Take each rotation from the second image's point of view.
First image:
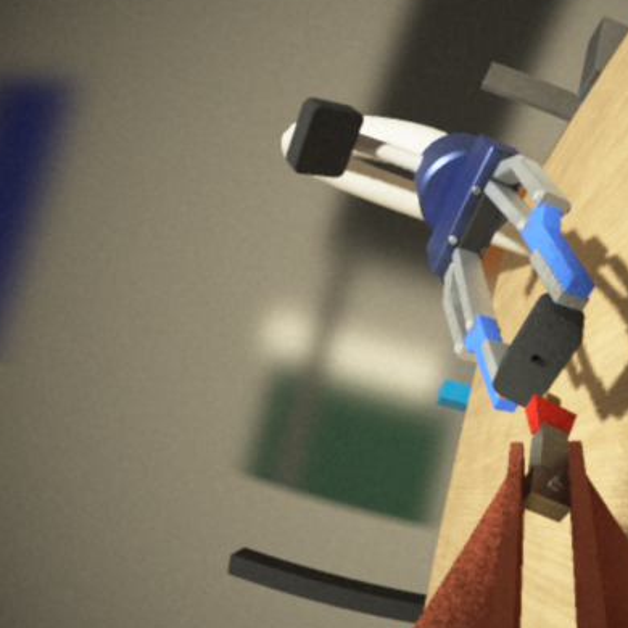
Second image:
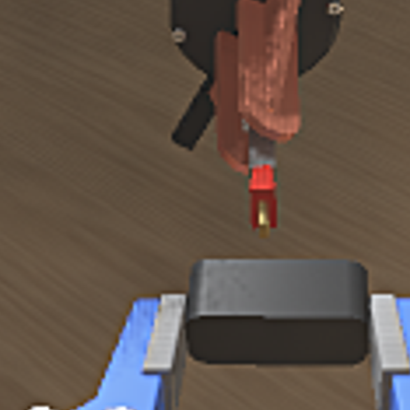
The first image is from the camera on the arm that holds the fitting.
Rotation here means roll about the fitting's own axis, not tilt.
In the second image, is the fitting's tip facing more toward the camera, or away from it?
toward
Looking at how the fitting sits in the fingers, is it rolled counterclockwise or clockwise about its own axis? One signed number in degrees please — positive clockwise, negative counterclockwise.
-31
